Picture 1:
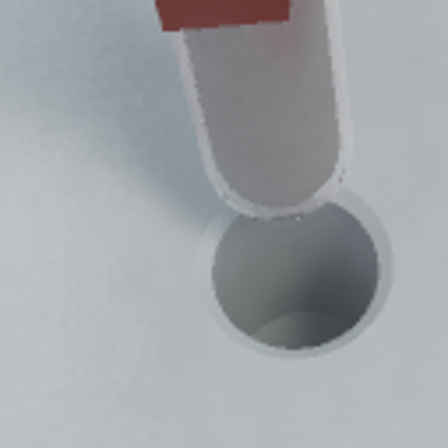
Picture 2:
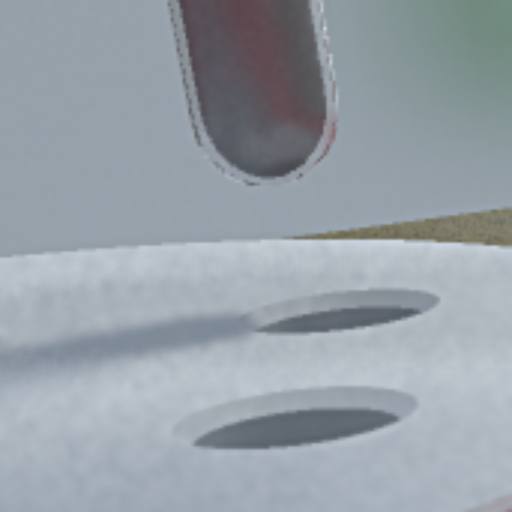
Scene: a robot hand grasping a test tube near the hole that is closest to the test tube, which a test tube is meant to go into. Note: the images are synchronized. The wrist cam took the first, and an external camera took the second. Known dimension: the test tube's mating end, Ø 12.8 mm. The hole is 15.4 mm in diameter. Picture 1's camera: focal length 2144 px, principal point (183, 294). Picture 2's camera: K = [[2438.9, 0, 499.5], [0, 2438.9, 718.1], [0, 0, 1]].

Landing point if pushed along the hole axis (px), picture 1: (287, 226)
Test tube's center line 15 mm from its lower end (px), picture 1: (268, 97)
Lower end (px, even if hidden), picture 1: (282, 178)
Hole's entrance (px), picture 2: (337, 310)
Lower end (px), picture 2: (278, 184)
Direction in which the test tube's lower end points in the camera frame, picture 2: [0.15, 0.92, 0.36]
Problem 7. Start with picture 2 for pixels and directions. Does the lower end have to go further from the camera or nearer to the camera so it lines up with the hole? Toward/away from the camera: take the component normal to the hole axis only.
Nearer
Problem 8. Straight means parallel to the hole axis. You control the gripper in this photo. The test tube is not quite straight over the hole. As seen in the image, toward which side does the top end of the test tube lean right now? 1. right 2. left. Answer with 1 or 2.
2
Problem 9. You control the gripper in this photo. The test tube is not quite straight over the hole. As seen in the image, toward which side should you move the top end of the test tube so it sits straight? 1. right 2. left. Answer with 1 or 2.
1
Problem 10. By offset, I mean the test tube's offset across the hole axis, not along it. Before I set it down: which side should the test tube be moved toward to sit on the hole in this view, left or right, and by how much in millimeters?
Right, 3.8 millimeters
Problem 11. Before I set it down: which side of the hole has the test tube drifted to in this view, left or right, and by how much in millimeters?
Left, 3.8 millimeters
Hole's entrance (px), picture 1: (294, 265)
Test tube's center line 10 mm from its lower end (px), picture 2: (256, 67)
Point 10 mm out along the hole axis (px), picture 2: (323, 196)
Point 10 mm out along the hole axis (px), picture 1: (290, 225)
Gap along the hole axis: 11.3 mm
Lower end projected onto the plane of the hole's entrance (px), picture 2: (294, 313)
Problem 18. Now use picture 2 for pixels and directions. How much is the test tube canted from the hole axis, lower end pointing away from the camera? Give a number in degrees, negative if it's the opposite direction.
0
